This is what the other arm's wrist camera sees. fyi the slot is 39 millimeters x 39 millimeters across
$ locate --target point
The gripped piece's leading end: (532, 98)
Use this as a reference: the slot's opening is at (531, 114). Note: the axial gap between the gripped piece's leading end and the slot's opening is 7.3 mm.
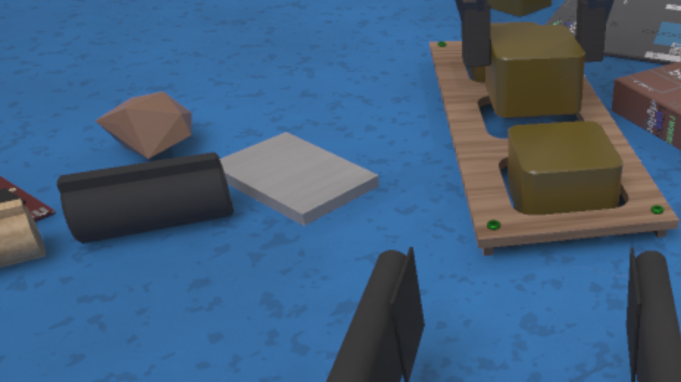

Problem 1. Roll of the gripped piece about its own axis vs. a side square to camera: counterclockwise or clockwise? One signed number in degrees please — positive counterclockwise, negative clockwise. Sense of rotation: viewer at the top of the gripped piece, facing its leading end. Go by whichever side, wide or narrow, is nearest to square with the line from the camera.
+12.2
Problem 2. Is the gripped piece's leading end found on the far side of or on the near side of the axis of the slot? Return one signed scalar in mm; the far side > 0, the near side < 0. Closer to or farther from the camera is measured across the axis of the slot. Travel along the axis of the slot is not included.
-1
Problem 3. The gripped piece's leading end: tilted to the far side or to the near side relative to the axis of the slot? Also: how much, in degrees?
far side, 0.4°
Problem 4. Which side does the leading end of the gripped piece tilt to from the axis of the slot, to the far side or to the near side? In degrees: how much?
far side, 0.4°
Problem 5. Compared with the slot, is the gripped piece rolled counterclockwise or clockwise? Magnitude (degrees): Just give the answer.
0.0°
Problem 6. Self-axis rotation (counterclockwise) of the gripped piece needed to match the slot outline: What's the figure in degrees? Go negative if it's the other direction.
0.0
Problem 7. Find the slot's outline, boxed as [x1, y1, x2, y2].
[475, 91, 592, 140]
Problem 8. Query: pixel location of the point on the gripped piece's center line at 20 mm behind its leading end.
(533, 47)
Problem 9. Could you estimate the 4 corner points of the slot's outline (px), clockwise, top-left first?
(475, 96), (567, 91), (592, 133), (489, 140)
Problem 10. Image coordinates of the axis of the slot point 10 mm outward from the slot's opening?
(531, 90)
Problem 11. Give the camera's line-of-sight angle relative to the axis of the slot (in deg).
64.5°
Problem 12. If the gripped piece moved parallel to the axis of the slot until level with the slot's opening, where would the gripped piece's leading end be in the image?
(531, 115)
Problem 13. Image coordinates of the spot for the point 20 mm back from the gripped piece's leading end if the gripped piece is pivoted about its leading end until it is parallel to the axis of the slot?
(533, 47)
